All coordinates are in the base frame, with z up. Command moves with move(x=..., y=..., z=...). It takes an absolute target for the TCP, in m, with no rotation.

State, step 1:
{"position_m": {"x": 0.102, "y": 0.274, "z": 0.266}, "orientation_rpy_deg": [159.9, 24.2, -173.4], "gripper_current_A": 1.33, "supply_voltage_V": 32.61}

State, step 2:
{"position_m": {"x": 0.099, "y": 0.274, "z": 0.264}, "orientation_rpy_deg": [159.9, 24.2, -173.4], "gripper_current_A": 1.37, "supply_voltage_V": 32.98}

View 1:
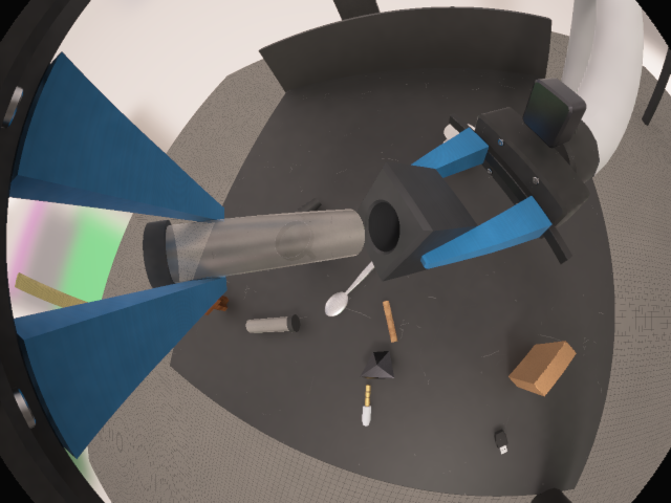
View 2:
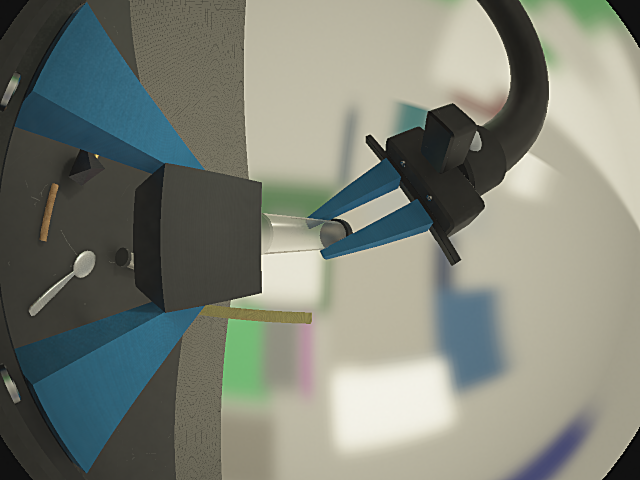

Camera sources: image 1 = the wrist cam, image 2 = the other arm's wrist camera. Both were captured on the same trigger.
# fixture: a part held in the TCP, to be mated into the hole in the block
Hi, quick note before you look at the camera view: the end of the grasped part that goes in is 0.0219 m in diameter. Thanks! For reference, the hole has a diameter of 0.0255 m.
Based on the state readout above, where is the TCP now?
{"x": 0.099, "y": 0.274, "z": 0.264}
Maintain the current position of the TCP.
move(x=0.099, y=0.274, z=0.264)
